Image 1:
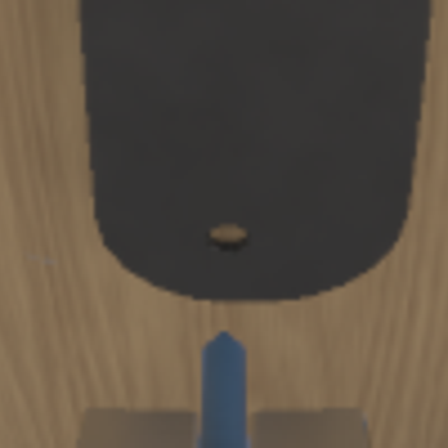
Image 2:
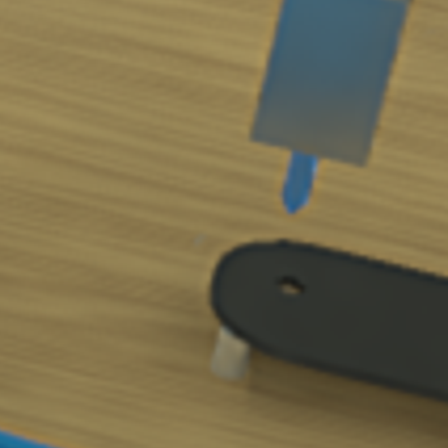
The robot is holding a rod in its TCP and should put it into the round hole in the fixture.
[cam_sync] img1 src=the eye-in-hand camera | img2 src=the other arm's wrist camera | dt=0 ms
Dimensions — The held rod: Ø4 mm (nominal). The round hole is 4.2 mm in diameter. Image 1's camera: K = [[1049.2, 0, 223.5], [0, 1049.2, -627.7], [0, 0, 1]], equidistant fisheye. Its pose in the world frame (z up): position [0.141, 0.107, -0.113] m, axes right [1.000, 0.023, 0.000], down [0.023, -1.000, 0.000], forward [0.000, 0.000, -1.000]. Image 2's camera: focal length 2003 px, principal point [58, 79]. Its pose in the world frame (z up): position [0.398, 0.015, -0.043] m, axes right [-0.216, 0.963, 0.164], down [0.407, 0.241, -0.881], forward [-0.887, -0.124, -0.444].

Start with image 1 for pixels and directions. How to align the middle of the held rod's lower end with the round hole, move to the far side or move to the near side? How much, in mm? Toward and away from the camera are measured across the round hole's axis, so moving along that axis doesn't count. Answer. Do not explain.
Near side, 2.6 mm

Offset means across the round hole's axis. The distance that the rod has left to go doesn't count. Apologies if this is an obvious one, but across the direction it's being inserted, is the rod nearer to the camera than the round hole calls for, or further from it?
further

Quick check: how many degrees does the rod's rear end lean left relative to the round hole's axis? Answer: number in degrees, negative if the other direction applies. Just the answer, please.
0
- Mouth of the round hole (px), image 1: [228, 239]
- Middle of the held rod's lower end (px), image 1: [223, 333]
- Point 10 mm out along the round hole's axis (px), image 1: [229, 308]
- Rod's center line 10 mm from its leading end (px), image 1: [223, 410]
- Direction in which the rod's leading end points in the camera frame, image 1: [0.00, 0.00, 1.00]
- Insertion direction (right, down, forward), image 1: [0.00, 0.00, 1.00]
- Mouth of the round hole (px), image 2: [291, 284]
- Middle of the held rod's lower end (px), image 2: [290, 212]
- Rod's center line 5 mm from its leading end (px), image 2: [298, 182]
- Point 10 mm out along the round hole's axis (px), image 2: [306, 226]
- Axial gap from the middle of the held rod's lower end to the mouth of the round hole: 11.5 mm
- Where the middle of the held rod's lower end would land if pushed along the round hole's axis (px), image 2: [274, 278]
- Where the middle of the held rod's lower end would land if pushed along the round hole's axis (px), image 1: [223, 255]
